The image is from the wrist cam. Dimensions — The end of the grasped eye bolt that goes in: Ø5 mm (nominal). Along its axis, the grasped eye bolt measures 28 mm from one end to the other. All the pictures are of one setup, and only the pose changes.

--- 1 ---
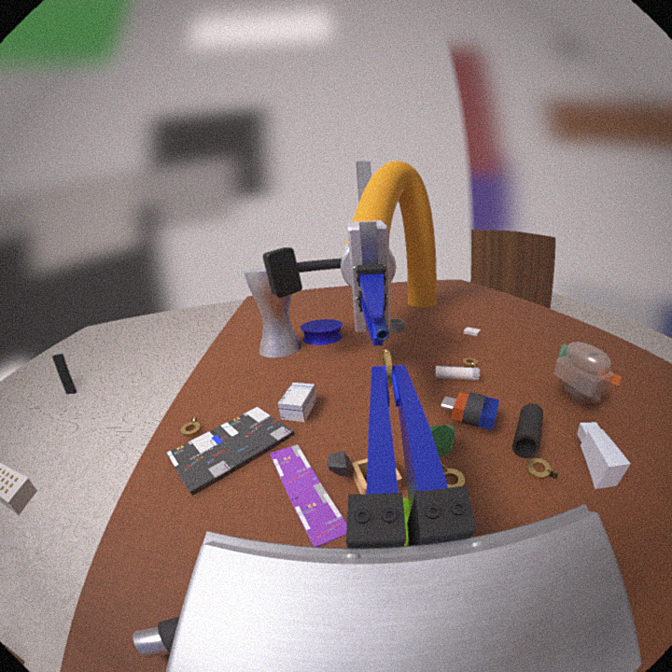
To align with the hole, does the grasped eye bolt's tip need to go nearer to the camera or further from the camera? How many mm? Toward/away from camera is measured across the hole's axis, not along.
0.0 mm
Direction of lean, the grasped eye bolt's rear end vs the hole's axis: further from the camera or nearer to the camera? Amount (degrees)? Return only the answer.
0.0°

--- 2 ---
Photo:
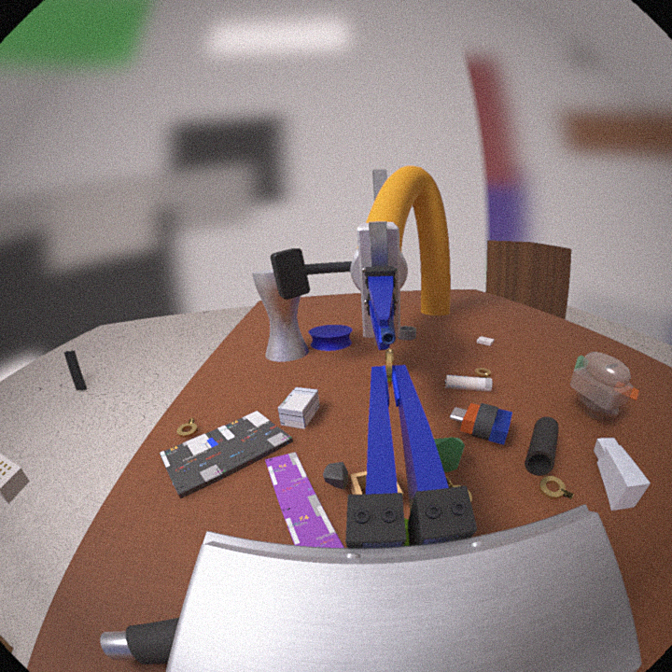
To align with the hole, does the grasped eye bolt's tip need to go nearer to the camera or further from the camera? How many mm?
4.5 mm nearer
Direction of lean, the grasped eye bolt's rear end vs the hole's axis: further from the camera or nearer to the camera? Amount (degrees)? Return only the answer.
4.3° further

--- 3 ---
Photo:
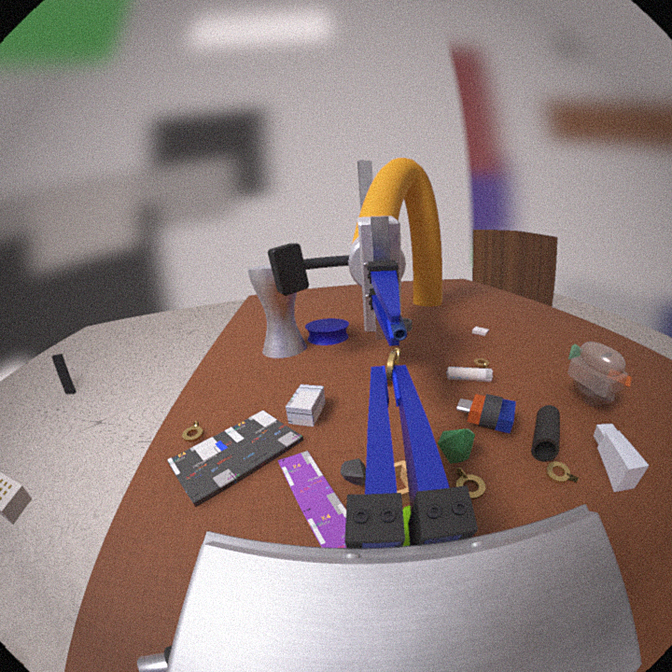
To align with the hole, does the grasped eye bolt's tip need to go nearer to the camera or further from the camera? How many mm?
4.1 mm nearer

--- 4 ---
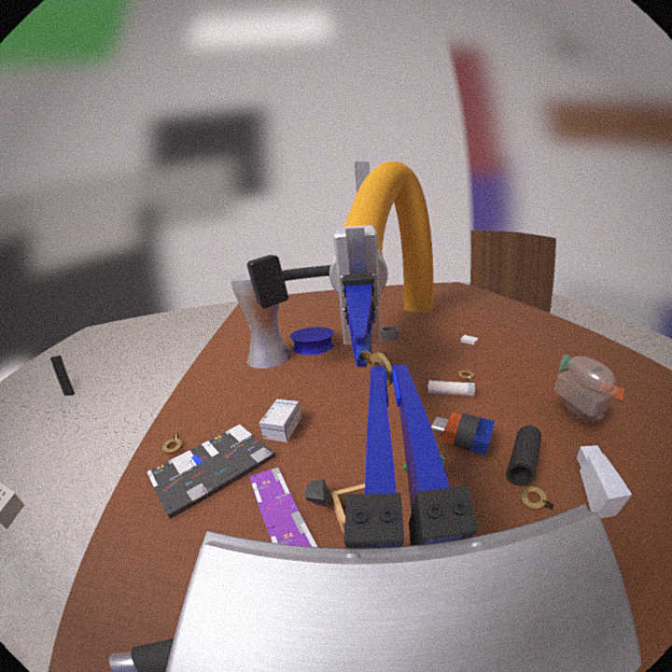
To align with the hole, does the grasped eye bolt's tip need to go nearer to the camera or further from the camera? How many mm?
4.5 mm further
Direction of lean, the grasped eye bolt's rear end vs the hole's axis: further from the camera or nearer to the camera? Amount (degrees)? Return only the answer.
6.3° further

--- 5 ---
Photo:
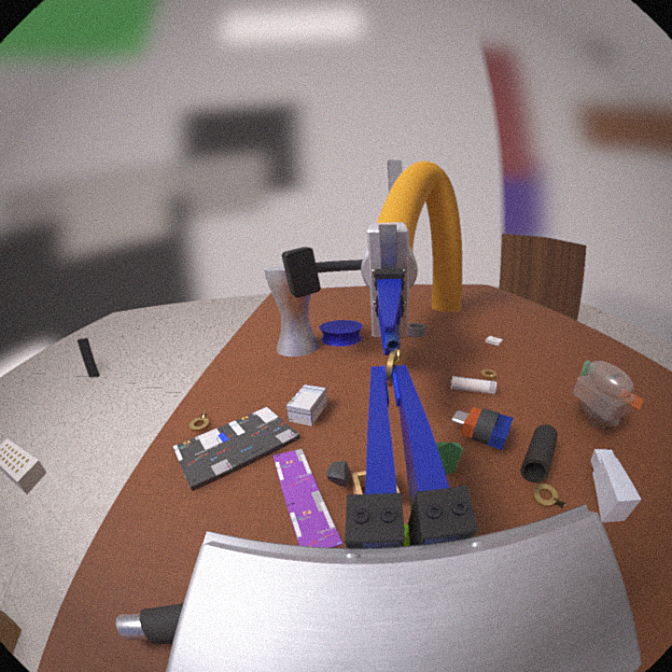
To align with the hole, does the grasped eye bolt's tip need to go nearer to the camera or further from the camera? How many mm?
2.0 mm further

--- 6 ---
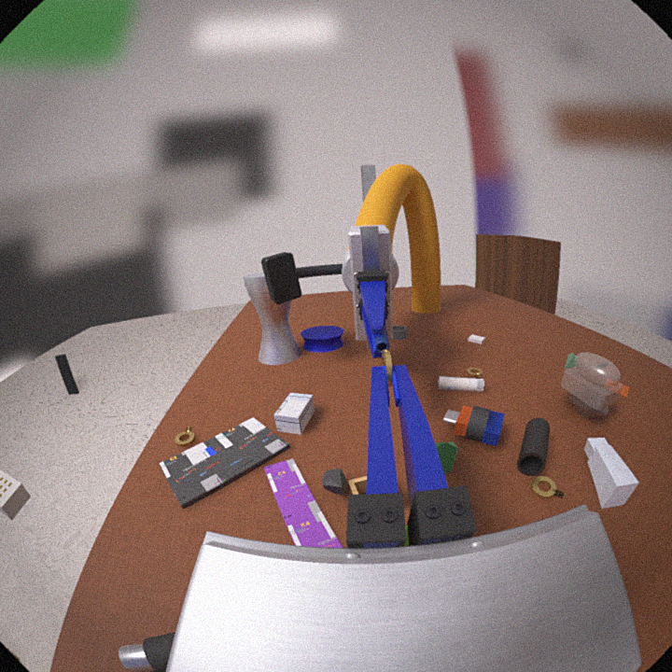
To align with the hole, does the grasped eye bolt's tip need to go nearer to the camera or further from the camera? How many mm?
1.0 mm further
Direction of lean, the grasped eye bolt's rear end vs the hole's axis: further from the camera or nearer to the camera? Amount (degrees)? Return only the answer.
0.9° further

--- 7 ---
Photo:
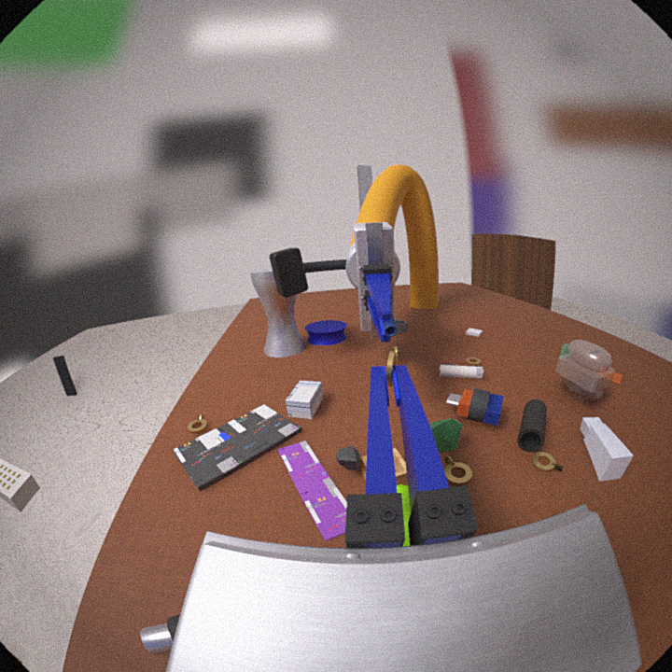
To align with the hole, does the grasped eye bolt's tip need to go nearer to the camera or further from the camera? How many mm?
2.1 mm further
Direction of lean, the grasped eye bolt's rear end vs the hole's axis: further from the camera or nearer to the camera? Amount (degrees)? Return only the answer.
6.4° further

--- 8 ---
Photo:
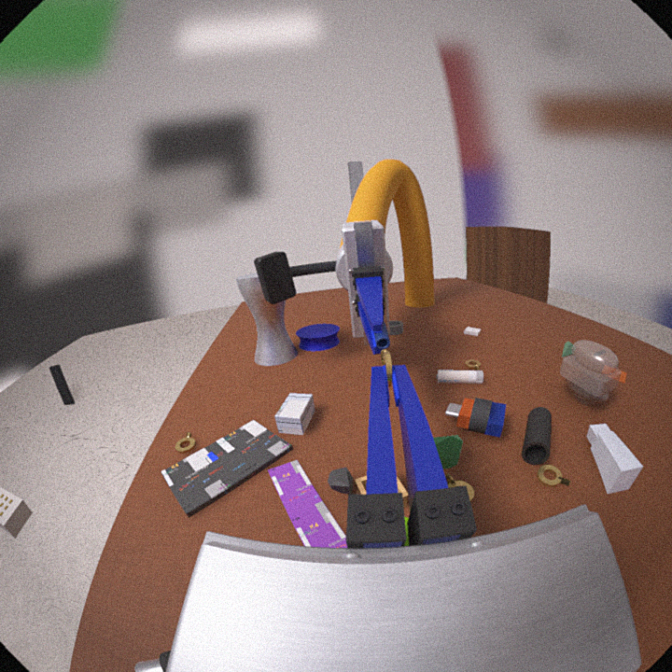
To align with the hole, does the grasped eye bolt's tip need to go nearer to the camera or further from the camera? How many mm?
1.6 mm nearer
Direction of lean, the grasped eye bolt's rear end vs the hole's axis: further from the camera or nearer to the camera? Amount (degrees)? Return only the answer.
0.5° further
